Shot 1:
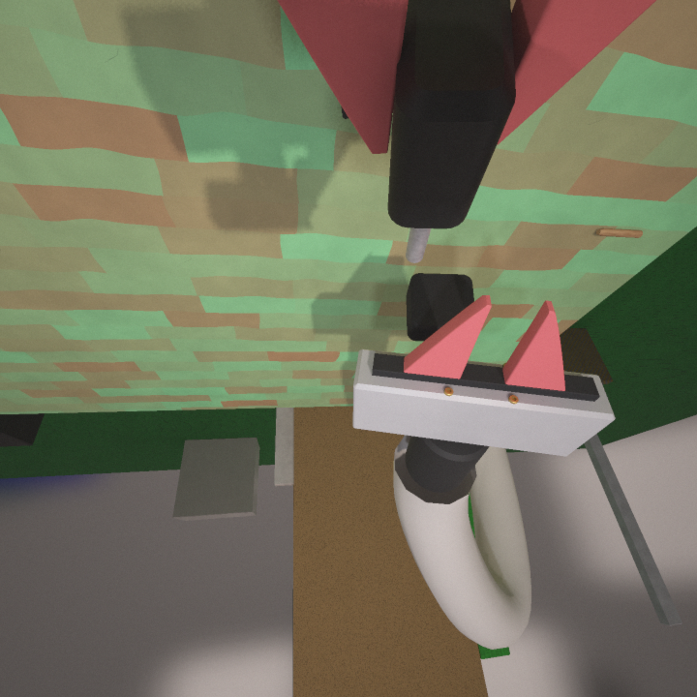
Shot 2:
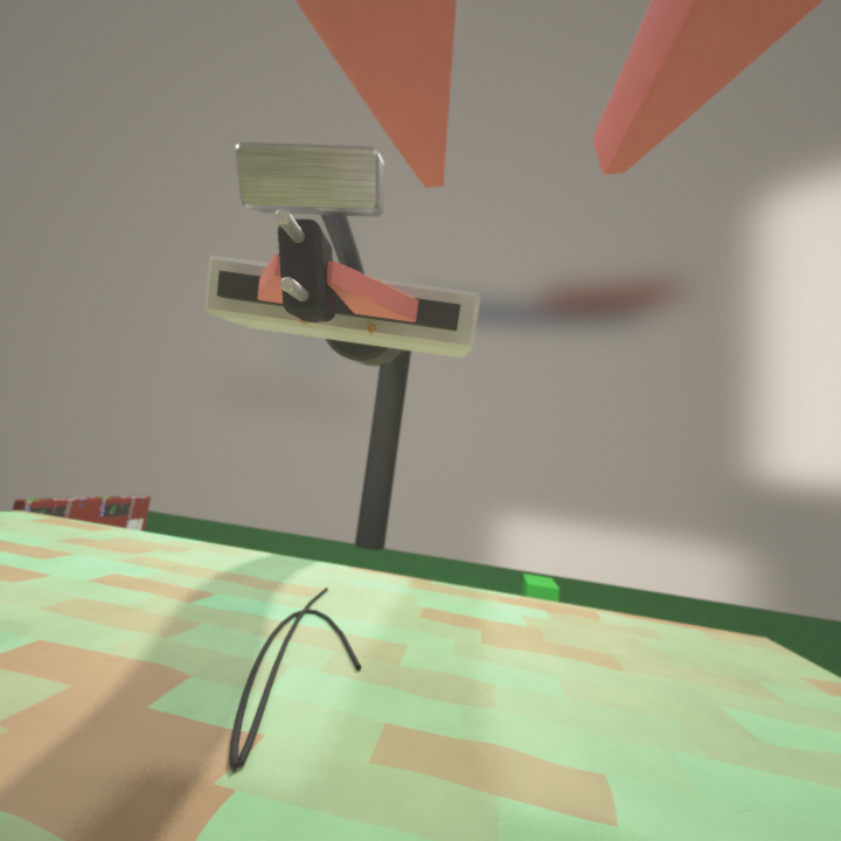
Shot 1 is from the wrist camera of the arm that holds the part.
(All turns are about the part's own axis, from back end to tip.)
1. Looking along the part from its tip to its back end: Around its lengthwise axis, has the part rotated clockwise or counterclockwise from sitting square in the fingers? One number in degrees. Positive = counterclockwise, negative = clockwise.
+10

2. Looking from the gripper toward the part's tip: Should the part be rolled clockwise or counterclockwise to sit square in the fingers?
counterclockwise

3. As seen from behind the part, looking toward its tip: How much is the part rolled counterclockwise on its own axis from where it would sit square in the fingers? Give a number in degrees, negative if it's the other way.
-10

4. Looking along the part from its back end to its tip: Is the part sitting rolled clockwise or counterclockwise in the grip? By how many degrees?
10 deg clockwise

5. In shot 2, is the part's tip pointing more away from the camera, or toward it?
toward
